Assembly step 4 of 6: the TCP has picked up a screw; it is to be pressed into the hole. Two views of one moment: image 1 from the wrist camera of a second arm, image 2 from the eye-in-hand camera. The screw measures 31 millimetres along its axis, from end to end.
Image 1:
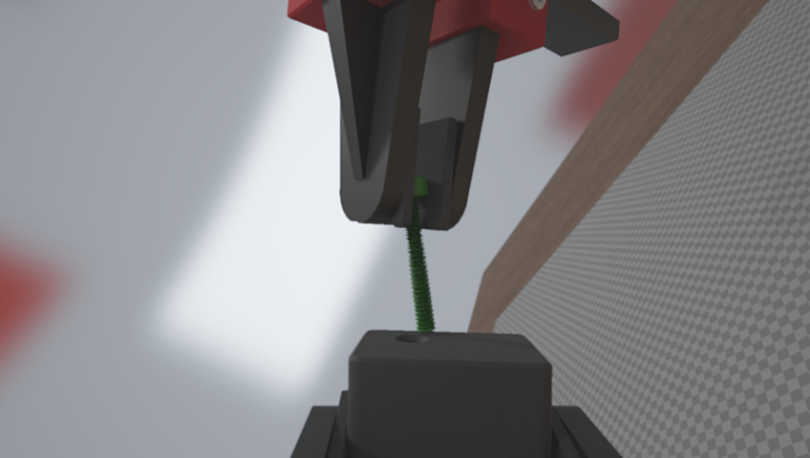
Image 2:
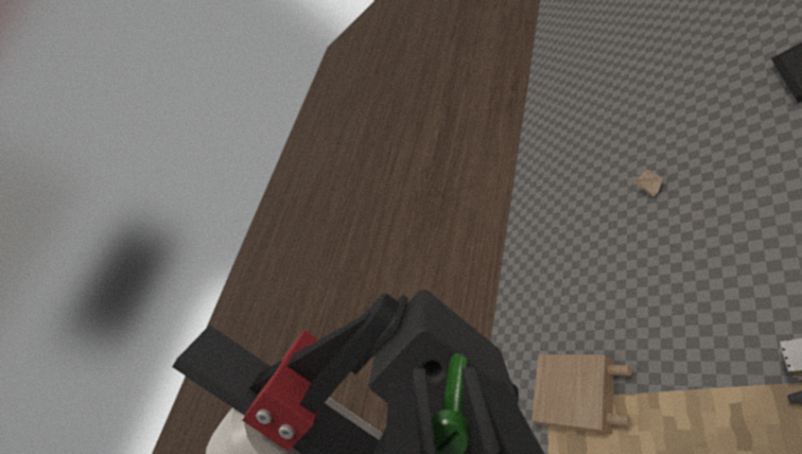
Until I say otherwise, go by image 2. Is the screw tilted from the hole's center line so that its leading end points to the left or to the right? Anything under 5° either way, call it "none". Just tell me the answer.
Right
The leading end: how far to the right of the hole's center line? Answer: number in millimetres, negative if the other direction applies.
6.5
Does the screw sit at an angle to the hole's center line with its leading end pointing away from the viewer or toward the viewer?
Away
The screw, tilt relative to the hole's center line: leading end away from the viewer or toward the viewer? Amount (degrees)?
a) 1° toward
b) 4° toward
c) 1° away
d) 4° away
d
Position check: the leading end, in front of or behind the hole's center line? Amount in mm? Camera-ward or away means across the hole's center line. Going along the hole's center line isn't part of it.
In front, 2.5 mm
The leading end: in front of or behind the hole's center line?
In front
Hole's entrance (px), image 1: (411, 338)
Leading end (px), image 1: (426, 329)
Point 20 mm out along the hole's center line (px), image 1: (413, 232)
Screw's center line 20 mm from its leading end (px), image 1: (413, 231)
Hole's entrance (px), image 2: (432, 370)
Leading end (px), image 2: (458, 360)
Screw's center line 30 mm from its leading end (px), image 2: (448, 438)
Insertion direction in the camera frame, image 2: [0.06, -0.24, 0.97]
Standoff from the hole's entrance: 0.4 mm
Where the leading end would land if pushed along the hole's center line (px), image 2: (458, 360)
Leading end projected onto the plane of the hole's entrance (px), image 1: (426, 331)
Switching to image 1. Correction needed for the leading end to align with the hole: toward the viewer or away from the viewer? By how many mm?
Toward, 6.3 mm
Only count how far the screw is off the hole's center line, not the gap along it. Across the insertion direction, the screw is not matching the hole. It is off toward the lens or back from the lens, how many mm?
Back from the lens, 6.3 mm.
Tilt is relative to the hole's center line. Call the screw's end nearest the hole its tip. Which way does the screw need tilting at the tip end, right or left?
Left
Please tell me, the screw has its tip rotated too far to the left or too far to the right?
Too far to the right.
